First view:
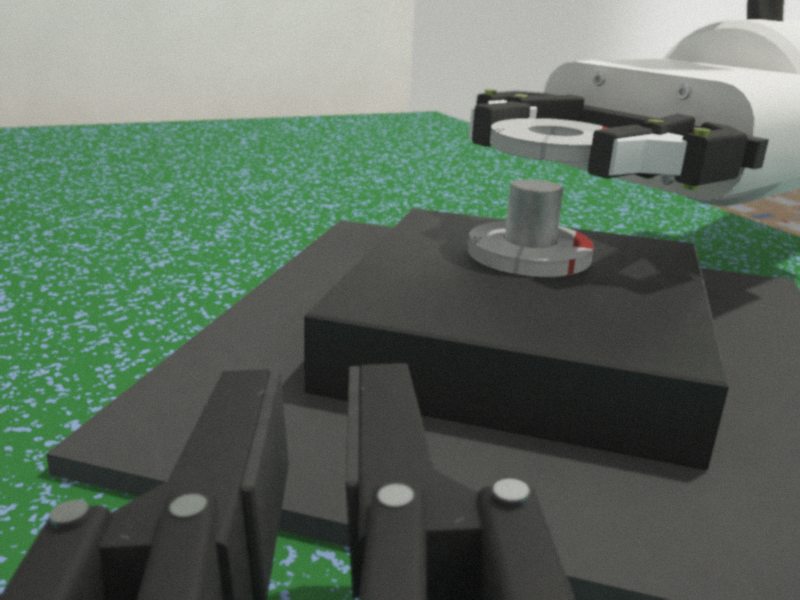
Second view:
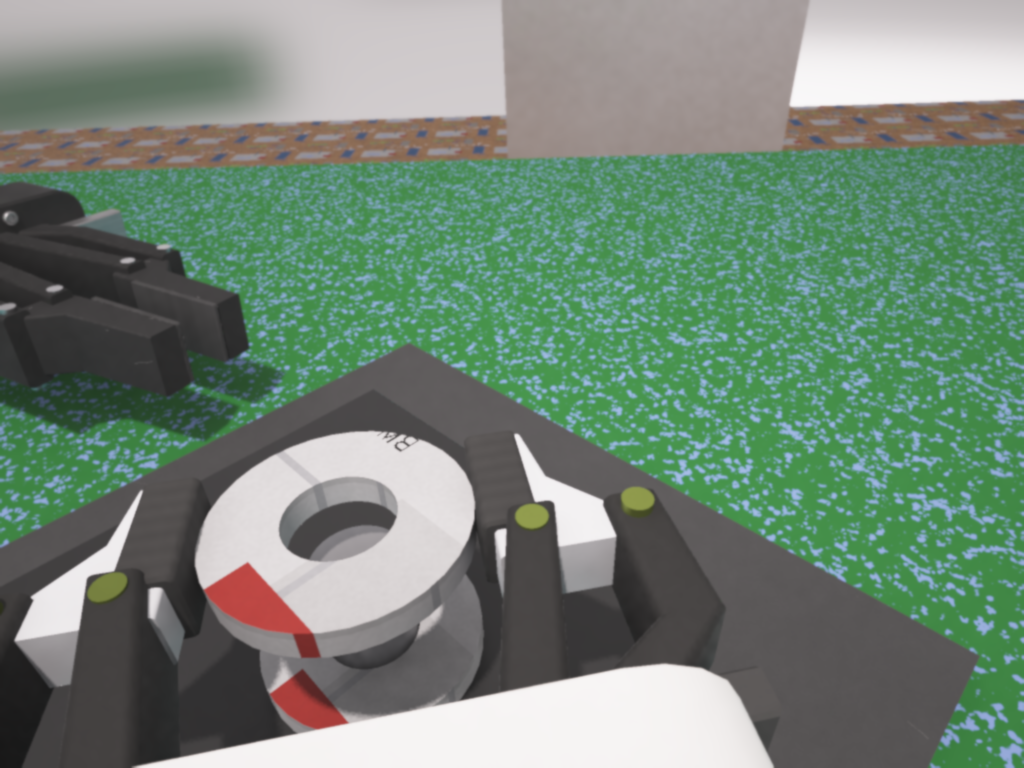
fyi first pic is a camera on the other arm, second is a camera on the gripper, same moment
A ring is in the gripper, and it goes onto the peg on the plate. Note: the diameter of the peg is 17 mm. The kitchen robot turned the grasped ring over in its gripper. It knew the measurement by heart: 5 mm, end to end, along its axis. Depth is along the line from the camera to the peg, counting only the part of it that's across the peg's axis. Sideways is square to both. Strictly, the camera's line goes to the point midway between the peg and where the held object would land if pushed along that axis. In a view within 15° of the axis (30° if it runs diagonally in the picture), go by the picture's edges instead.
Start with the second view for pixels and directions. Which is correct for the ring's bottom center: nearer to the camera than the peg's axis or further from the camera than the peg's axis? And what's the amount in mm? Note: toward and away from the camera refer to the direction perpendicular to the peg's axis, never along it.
6.2 mm nearer
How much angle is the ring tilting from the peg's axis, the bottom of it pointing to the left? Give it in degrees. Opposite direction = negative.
0
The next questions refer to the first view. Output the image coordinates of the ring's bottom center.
[553, 147]
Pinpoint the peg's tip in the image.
[536, 186]
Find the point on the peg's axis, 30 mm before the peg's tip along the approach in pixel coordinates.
[548, 90]
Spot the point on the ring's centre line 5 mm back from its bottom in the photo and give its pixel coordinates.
[555, 132]
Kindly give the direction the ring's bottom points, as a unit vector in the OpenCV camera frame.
[-0.04, 0.91, 0.40]
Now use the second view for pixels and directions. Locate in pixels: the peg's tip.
[356, 561]
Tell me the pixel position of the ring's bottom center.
[345, 541]
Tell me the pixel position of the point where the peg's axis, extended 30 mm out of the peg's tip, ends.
[322, 425]
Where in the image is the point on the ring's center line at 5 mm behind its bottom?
[339, 518]
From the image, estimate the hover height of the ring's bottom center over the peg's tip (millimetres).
11.9
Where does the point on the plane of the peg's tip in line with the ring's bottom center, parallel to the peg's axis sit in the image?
[358, 590]
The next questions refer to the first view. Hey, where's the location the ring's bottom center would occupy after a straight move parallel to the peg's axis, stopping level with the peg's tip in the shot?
[549, 183]
